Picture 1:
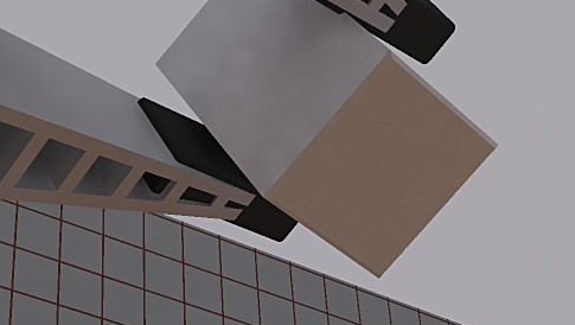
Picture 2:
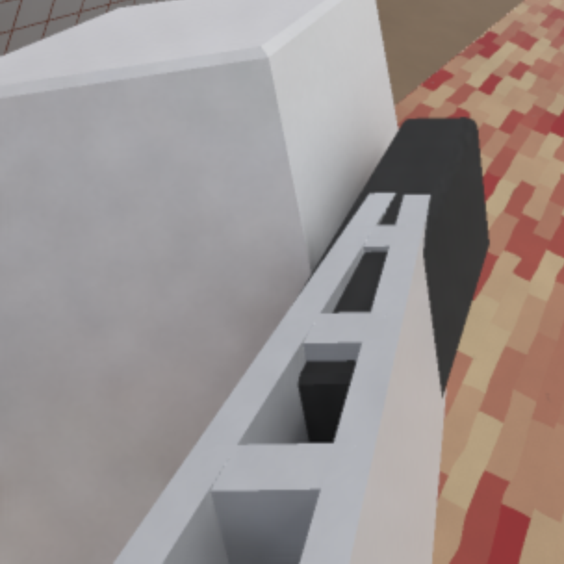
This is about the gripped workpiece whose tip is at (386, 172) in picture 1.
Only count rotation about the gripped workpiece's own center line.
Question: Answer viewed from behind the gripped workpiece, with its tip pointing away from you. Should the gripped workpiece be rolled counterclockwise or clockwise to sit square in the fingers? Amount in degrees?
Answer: 7° clockwise
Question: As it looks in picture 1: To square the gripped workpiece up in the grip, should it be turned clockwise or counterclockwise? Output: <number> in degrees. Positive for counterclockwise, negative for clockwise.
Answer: +7
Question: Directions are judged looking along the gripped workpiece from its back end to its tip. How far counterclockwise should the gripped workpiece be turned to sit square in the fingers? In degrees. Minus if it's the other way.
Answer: -7
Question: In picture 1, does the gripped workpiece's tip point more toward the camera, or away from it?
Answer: toward
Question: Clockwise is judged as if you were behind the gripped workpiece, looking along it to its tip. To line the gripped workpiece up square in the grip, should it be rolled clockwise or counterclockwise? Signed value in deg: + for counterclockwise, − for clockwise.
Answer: -7
